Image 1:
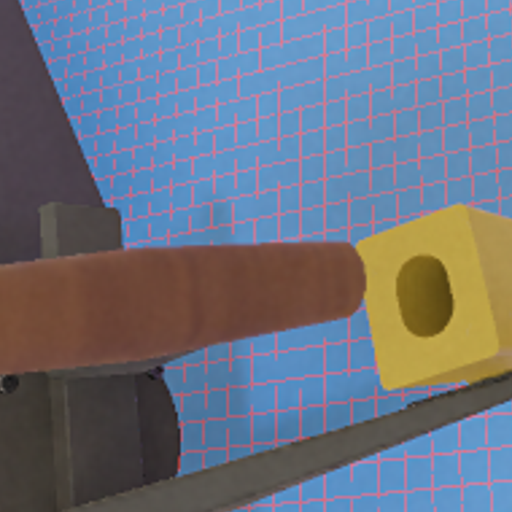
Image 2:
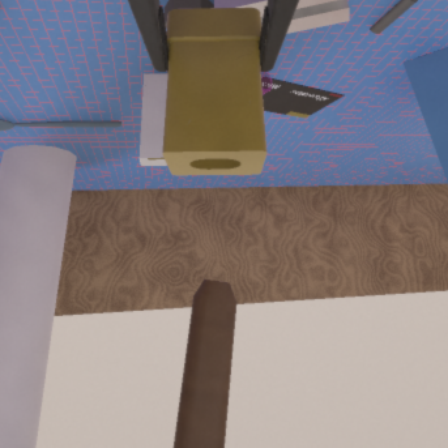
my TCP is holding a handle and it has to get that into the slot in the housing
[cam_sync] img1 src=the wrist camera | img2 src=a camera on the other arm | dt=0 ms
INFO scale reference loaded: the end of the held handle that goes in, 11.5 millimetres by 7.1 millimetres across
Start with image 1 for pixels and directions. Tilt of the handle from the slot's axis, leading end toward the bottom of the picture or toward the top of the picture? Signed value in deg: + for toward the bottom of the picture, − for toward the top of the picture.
-6.1
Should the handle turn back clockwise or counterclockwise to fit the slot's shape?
counterclockwise
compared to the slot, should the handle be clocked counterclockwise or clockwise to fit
counterclockwise
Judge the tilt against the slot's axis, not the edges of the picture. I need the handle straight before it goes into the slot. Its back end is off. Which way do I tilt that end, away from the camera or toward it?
Away from the camera.
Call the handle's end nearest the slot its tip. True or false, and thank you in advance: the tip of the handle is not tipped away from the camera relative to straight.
False
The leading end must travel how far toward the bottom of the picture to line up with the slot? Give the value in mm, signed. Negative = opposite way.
1.8
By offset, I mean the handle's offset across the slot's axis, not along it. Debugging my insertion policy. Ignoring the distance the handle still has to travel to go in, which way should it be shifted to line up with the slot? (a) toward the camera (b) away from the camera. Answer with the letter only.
b
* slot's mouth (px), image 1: [424, 295]
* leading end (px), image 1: [353, 277]
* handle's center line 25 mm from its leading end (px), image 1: [254, 289]
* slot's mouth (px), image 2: [215, 164]
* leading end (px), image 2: [217, 281]
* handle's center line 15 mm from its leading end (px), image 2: [209, 351]
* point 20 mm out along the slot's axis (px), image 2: [215, 238]
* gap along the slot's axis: 29.7 mm
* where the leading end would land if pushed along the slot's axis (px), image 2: [216, 168]
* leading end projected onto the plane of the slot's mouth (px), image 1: [444, 287]
